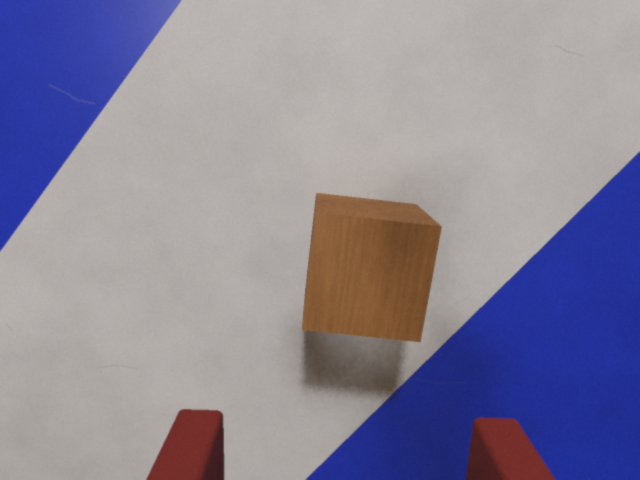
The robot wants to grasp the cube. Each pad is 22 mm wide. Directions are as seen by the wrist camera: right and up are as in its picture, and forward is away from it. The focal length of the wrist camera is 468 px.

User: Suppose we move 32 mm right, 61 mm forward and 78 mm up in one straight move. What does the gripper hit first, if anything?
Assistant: Nothing

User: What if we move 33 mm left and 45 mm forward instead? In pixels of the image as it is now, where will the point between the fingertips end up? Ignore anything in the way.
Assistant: (247, 392)

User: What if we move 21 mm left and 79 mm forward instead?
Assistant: (286, 367)

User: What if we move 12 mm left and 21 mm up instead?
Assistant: (300, 366)

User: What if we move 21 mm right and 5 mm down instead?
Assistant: (424, 468)
